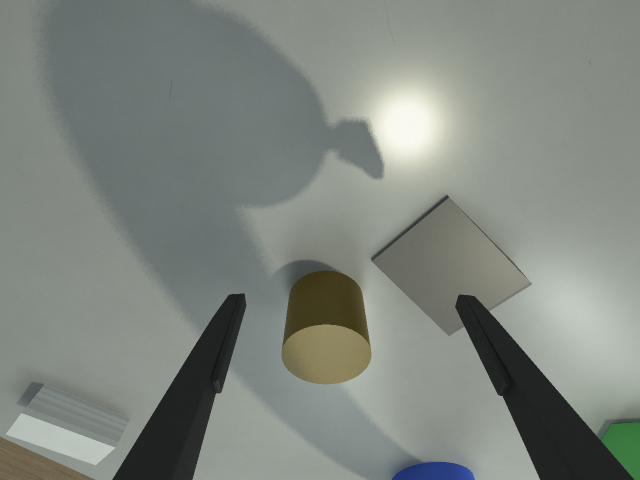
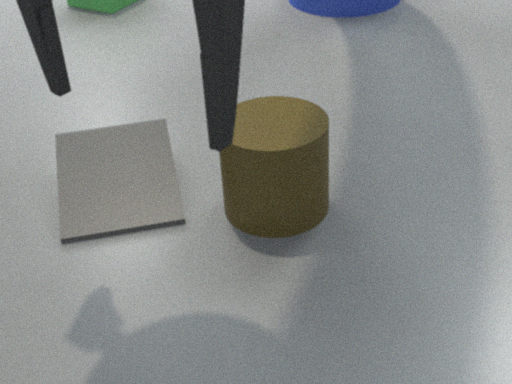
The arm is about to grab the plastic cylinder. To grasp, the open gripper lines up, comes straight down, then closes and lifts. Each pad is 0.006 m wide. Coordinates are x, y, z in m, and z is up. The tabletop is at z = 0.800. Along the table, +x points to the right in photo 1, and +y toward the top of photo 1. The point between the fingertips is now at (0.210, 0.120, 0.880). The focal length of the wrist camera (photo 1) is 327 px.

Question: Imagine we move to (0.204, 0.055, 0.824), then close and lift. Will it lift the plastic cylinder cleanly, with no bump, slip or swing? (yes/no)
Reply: yes

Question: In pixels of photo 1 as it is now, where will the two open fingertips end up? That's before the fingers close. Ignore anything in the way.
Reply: (266, 317) and (389, 318)

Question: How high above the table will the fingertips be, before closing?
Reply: 0.024 m
